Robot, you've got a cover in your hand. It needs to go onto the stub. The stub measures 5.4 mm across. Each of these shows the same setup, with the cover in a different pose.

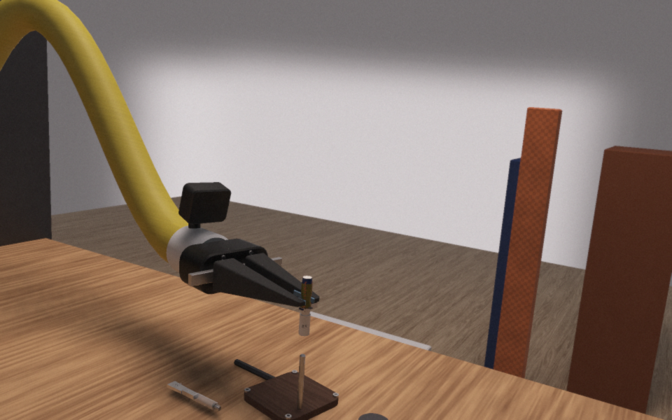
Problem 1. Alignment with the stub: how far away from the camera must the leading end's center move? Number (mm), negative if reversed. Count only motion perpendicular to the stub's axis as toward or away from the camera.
0.0

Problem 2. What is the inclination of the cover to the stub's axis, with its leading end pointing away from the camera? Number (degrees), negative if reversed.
0
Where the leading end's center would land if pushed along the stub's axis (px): (302, 354)
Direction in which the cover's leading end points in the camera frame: [-0.07, 0.98, 0.19]

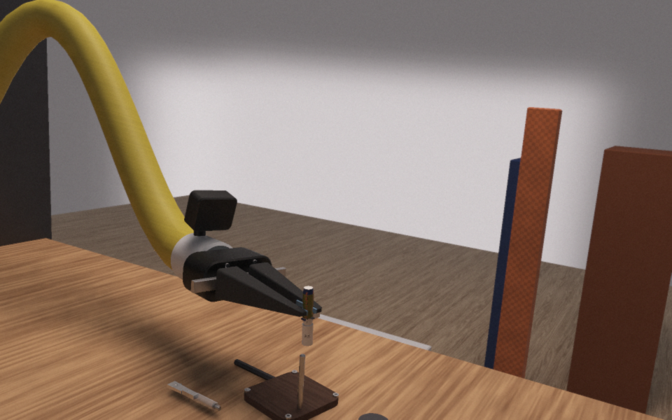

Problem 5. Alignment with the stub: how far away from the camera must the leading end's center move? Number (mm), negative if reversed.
3.2

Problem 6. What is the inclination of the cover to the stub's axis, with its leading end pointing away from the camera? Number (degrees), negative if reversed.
2
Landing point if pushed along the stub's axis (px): (306, 356)
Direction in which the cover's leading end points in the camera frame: [-0.03, 0.97, 0.23]

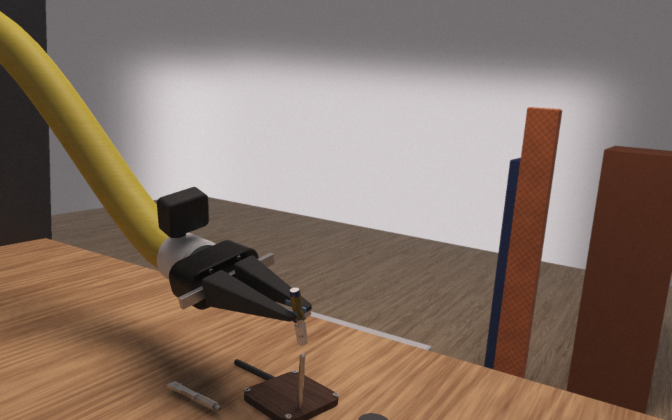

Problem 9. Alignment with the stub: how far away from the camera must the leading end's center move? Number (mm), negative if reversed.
8.5

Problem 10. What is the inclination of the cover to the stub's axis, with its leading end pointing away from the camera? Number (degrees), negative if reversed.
10
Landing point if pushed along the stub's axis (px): (301, 358)
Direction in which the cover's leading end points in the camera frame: [0.11, 0.92, 0.36]

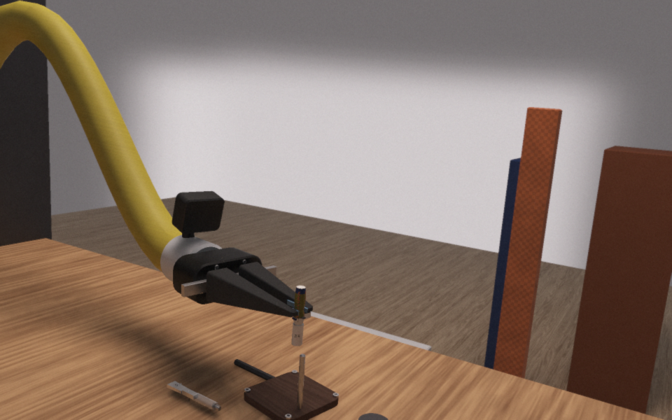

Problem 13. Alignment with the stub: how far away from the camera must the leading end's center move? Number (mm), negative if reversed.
3.7

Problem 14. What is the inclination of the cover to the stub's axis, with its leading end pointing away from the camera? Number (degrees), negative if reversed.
0
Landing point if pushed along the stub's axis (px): (296, 355)
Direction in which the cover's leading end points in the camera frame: [-0.08, 0.98, 0.19]

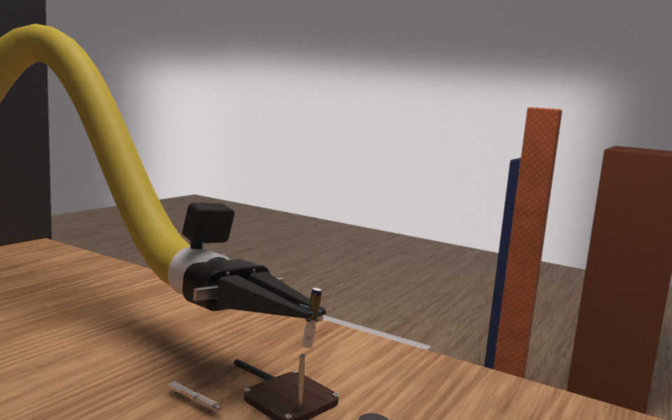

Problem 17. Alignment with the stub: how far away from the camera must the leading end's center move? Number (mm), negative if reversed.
-0.7

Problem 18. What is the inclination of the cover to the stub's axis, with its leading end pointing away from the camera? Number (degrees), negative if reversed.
-4
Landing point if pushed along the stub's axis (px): (306, 354)
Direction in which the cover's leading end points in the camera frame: [-0.17, 0.98, 0.12]

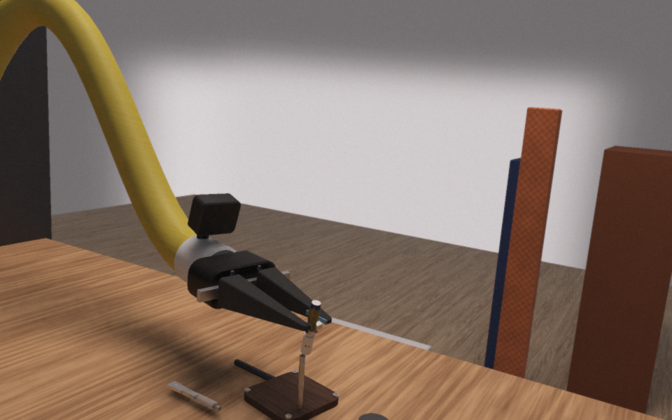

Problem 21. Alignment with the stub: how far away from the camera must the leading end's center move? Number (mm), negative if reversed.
-0.4

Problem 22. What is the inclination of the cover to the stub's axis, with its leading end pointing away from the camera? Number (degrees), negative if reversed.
14
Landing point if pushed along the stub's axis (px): (305, 354)
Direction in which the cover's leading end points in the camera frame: [-0.19, 0.89, 0.41]

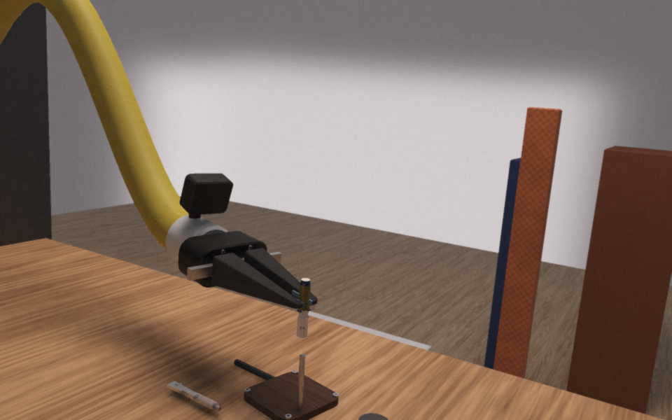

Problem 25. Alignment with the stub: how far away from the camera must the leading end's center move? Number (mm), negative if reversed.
-2.1

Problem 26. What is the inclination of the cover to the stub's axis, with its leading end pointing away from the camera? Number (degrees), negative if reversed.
1
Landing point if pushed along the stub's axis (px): (300, 353)
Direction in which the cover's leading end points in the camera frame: [-0.07, 0.98, 0.21]

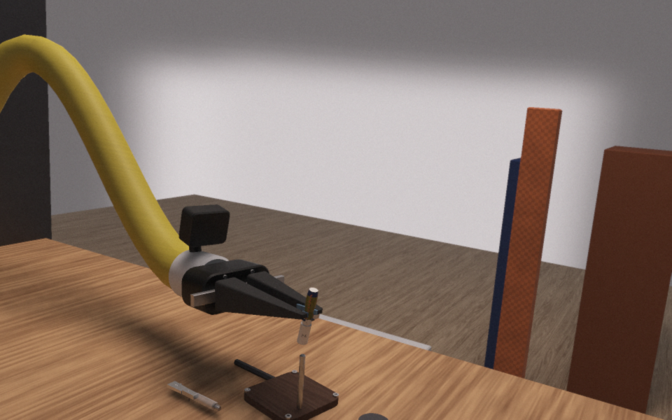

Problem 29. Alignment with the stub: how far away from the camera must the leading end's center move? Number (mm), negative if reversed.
-1.3

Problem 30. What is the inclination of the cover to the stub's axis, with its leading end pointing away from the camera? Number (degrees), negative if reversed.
8
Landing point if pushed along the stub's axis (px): (301, 353)
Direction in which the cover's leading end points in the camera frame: [-0.21, 0.93, 0.32]
